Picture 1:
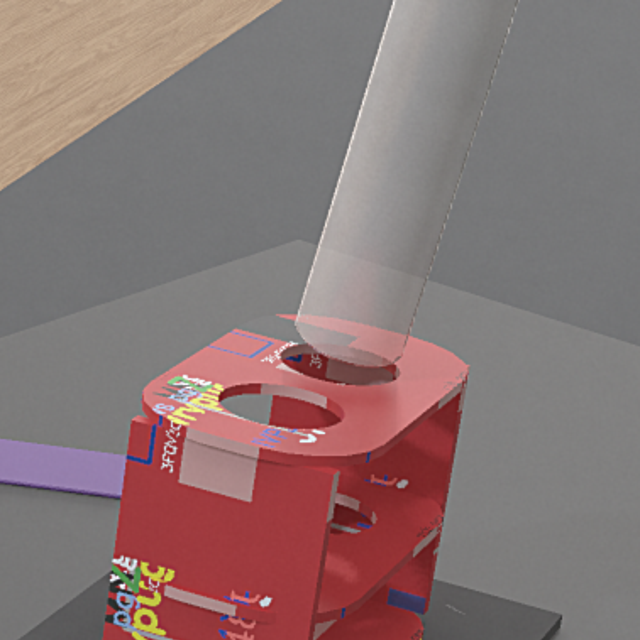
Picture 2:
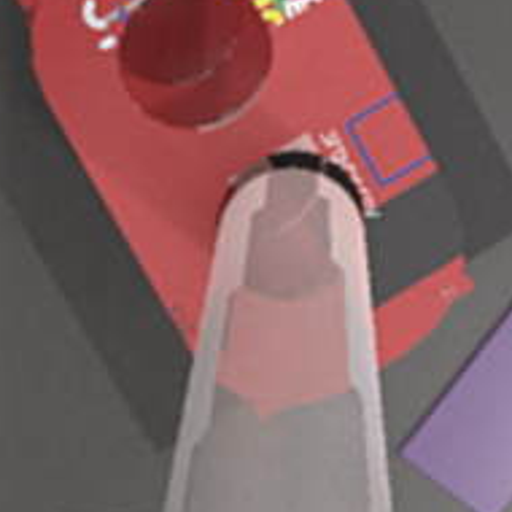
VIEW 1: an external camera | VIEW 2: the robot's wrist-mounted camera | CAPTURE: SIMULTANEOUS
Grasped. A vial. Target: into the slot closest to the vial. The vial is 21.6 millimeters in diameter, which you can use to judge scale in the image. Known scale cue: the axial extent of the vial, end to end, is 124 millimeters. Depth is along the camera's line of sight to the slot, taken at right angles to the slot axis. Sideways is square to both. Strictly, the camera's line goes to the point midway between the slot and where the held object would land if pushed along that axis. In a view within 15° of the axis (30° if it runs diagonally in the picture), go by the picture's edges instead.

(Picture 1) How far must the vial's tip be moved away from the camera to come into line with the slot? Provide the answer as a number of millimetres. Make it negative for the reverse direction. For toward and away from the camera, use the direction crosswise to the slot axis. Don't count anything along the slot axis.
+0.5
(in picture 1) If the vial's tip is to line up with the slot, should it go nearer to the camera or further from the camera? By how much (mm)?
Further, 0.5 mm
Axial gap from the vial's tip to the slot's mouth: 5.1 mm
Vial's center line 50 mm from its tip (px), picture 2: [285, 373]
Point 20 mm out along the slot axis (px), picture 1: [355, 265]
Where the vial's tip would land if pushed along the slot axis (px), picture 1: [344, 365]
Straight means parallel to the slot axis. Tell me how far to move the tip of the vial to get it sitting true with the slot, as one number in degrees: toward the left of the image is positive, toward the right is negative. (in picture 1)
-8°
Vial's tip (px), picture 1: [348, 340]
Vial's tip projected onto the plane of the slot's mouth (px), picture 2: [285, 227]
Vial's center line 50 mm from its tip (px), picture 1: [421, 109]
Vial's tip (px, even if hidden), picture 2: [291, 238]
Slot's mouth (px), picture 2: [291, 225]
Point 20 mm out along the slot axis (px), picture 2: [318, 269]
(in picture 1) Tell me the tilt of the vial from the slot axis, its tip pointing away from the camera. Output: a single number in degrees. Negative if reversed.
+9
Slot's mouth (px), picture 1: [340, 364]
